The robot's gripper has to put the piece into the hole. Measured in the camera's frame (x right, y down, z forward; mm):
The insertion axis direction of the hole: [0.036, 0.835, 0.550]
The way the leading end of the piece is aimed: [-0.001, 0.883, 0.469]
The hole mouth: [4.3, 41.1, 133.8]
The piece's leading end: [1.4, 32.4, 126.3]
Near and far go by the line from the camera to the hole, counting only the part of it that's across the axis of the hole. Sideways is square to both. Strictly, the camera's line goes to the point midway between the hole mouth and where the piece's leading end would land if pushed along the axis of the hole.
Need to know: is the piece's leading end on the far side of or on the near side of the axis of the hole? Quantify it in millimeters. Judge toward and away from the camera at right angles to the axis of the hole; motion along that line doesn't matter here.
1.5 mm to the near side

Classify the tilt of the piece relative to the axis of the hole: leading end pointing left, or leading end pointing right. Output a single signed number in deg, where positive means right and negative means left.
-2.2

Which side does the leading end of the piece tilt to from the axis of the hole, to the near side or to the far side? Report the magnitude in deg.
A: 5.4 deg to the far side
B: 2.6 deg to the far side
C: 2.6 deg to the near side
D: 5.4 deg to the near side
D

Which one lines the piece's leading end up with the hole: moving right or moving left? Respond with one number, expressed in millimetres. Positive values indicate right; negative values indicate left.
2.5
